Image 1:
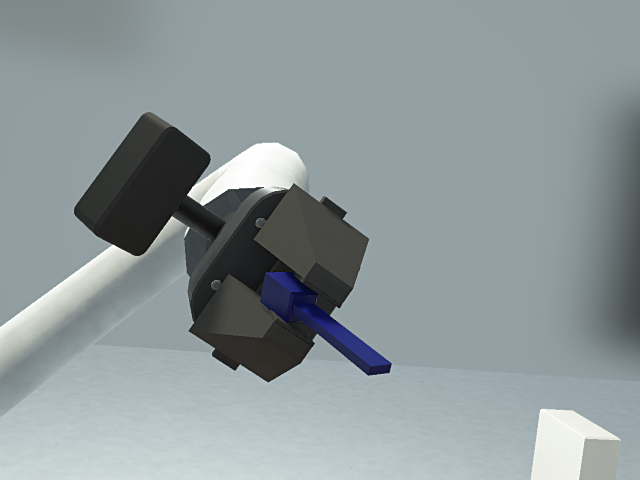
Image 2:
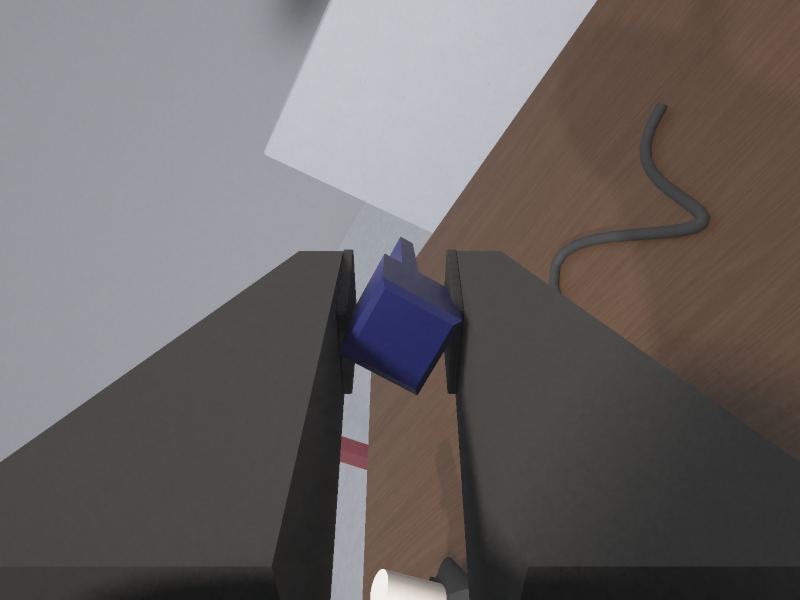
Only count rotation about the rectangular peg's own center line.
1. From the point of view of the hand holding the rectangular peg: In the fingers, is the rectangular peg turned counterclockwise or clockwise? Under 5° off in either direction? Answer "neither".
clockwise
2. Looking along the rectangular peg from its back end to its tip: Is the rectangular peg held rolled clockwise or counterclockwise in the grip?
clockwise
